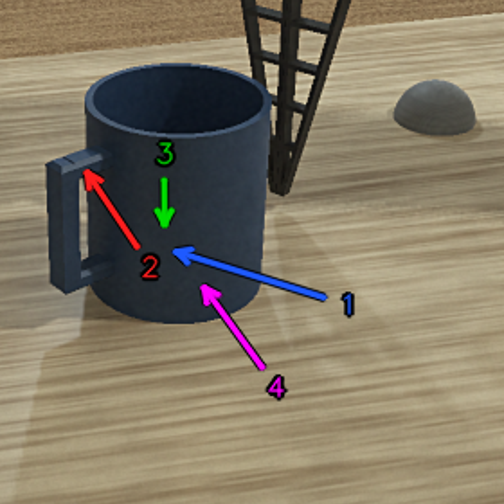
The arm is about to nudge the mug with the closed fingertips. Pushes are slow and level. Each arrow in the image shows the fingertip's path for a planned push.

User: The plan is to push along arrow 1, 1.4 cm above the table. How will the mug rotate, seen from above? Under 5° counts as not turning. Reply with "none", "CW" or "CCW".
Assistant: CCW
